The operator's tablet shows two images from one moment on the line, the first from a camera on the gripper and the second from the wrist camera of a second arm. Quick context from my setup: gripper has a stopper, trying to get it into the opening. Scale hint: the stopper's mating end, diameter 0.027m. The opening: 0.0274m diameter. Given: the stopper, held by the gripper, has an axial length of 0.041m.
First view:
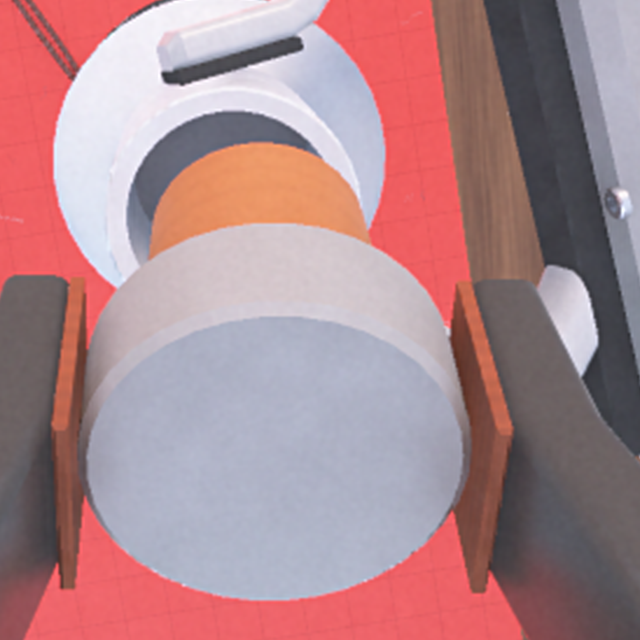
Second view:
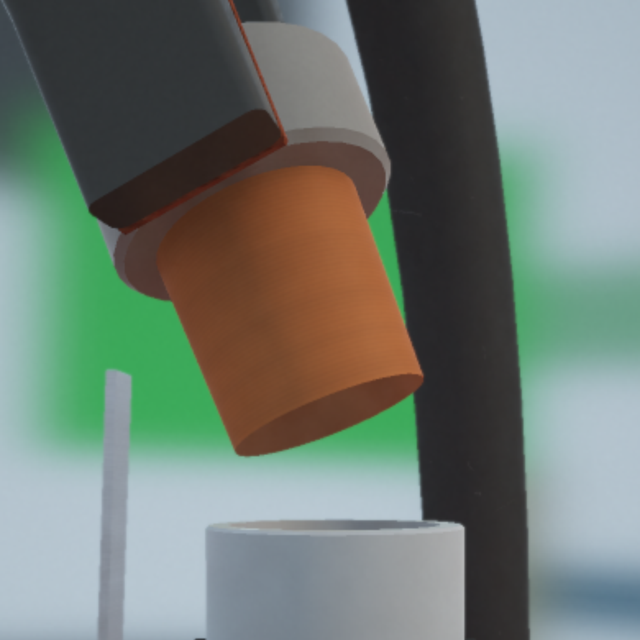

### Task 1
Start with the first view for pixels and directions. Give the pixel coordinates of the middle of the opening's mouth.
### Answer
(233, 216)

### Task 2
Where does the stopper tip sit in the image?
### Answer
(258, 236)

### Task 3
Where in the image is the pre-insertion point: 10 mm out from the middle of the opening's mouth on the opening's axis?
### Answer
(236, 230)

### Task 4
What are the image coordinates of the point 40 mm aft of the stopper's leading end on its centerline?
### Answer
(274, 460)

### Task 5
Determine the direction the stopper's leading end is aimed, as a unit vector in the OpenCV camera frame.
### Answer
[0.00, -0.53, 0.85]

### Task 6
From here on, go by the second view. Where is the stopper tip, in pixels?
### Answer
(329, 417)

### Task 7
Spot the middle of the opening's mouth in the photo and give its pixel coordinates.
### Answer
(333, 524)

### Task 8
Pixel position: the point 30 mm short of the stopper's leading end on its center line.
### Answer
(247, 206)

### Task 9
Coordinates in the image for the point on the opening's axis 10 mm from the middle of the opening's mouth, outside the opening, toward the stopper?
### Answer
(333, 447)

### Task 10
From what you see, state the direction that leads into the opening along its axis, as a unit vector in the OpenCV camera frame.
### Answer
[0.00, 1.00, 0.02]

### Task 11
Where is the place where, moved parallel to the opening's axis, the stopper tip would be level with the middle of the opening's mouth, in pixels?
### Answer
(329, 525)

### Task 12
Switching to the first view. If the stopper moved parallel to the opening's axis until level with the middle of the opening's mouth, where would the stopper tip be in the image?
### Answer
(252, 216)

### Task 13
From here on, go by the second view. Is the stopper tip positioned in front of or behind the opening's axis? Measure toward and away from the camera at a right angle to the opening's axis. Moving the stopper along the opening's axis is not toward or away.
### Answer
In front

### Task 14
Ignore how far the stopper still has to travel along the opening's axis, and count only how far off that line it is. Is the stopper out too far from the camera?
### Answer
No

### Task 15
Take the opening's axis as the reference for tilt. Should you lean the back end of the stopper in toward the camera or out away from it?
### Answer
toward

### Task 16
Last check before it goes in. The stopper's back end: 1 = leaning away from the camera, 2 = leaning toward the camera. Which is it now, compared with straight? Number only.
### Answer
1

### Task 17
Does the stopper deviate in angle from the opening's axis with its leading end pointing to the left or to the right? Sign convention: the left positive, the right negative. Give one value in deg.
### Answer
-21

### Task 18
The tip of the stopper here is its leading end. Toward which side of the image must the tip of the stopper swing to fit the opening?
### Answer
Left

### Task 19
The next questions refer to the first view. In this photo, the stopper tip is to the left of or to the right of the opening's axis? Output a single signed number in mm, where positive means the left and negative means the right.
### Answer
-2.4

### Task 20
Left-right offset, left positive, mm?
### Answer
-2.4 mm
